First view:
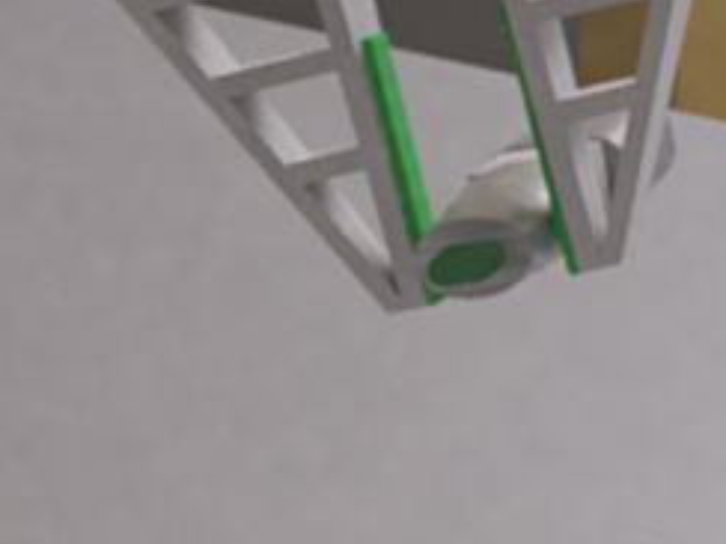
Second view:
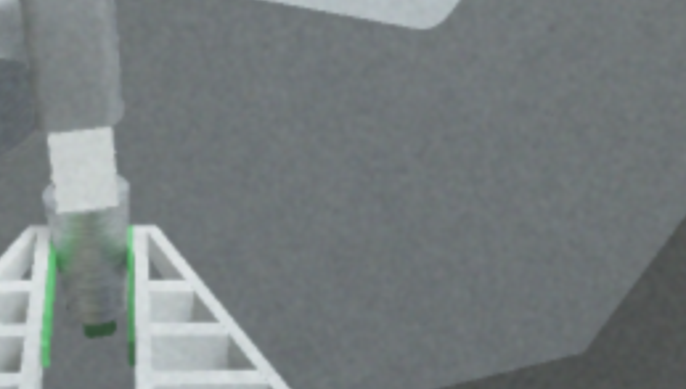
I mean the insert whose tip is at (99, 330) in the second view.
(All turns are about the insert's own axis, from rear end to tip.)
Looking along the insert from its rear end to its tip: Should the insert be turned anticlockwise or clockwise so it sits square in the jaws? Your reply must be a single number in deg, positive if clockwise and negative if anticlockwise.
5.4
